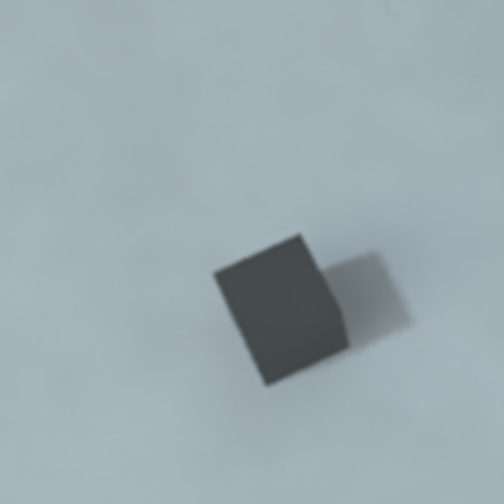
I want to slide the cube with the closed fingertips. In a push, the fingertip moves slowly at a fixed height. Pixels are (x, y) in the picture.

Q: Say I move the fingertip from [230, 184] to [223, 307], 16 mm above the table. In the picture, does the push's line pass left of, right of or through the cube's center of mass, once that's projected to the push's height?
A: Left of it

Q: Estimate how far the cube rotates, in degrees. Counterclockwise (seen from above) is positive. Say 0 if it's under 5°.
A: 44
